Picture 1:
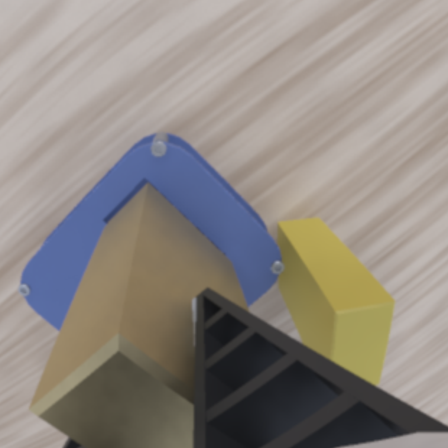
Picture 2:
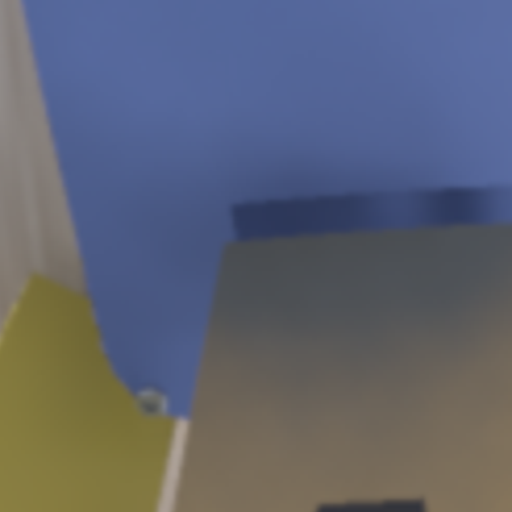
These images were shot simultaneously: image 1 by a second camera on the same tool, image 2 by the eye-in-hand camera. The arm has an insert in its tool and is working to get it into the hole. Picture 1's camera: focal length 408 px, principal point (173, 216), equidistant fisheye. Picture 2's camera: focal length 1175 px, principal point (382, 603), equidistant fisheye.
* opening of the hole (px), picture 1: (165, 238)
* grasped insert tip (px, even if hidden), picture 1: (169, 242)
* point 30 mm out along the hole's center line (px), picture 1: (161, 281)
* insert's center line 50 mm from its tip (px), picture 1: (170, 331)
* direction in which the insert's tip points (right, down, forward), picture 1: [-0.01, -0.30, 0.95]
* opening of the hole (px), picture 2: (382, 260)
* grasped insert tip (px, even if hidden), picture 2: (377, 291)
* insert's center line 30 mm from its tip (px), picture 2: (378, 437)
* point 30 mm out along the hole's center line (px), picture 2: (382, 389)
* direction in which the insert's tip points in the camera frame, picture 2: [-0.01, -0.74, 0.68]
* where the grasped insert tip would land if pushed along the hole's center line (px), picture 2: (377, 270)
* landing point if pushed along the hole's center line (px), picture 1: (169, 236)
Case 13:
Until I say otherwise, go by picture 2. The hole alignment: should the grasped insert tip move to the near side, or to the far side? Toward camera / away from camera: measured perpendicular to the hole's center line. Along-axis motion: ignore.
near side
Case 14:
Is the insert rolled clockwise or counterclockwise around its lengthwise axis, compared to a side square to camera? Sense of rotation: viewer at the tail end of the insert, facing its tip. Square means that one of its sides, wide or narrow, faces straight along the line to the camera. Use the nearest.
counterclockwise
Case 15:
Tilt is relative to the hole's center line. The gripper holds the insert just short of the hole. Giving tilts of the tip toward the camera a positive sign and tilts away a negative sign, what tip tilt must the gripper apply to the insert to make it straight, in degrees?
-2°
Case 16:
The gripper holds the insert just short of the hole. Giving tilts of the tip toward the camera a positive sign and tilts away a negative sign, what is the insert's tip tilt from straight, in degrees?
+2°
